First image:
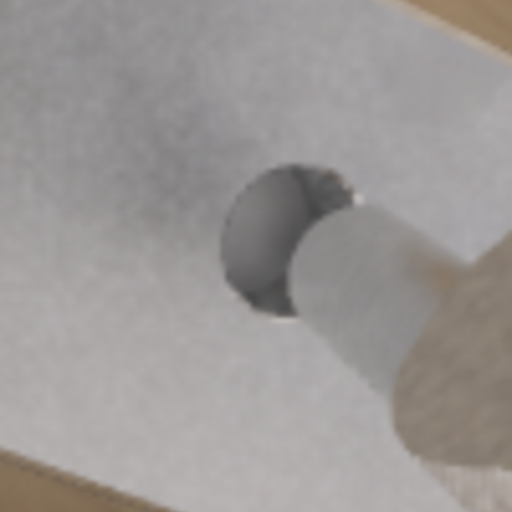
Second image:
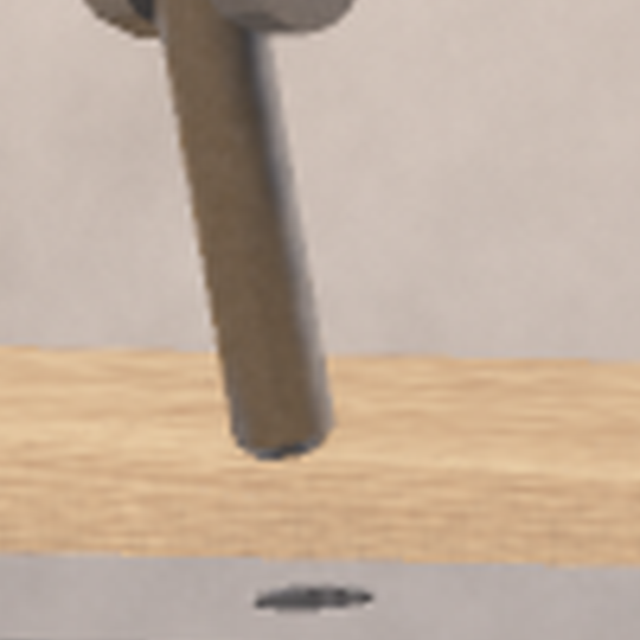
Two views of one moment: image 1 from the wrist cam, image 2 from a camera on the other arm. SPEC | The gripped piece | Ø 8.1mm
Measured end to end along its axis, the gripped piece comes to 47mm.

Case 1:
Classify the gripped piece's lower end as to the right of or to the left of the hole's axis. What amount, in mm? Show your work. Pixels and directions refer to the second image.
Tip at x=287, y=450, hole at x=312, y=597
Gap along the axis ≈ 11.5 mm
Pushed straight in, it lands at x=295, y=597
Its miss has a component of 17.8 px to the left
Scale that way ≈ 12.68 px/mm
Offset = 17.8 / 12.68 = 1.4 mm
=> Left, 1.4 mm
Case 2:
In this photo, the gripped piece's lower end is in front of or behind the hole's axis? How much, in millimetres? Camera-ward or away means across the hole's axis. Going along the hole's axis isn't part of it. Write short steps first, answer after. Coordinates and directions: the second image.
The second image: tip at x=287, y=450, hole at x=312, y=597
The first image: tip at x=350, y=269, hole at x=296, y=244
Let g be the gap along the axis, d the offset away from the second image's camera, and s the offset to the right in the second image
s ≈ -1.4 mm
In the second image it looks 11.3 mm out along the axis: 0.98 g + 0.19 d = 11.3
In the first image it looks 0.3 mm across the axis (down is positive): -0.94 d - 0.33 s = 0.3
Solving: g = 11.5 mm, d = 0.2 mm
=> Behind, 0.2 mm
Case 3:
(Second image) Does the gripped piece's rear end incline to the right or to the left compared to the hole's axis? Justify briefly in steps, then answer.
Tip at x=287, y=450
30 mm back along its center line: x=218, y=52
If it were straight, that would be at x=268, y=45
The difference has a component of 49.9 px to the left
At about 13.48 px/mm, that's 49.9 / 13.48 = 3.7 mm
Its rear end leans asin(3.7 / 30) = 7° that way, so its tip points to the right
=> Left
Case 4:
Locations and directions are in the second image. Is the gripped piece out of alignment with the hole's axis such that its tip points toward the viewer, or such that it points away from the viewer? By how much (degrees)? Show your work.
If it were straight, the gripped piece would be seen about 82° from end-on
It's seen about 78° from end-on
Its rear end leans 82 - 78 = 4° toward the viewer, so its tip points away from the viewer
=> Away, 4 degrees
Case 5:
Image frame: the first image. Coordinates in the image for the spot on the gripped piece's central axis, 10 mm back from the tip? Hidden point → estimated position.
x=405, y=313
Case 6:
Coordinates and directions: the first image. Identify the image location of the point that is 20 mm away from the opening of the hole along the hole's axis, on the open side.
x=439, y=297
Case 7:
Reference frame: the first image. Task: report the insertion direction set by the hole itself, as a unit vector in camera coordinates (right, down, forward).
[-0.23, -0.29, 0.93]
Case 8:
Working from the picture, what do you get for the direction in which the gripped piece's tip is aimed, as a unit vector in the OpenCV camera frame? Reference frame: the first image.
[-0.11, -0.36, 0.93]
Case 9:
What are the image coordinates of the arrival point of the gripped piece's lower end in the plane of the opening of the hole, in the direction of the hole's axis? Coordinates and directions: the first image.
x=275, y=241
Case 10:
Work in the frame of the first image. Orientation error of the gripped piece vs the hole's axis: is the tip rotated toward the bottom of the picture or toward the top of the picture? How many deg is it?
Up, 6 degrees
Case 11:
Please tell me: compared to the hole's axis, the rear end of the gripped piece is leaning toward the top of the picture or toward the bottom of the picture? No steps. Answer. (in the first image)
Down
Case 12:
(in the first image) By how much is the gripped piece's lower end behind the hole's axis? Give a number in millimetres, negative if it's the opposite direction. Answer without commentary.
-1.4
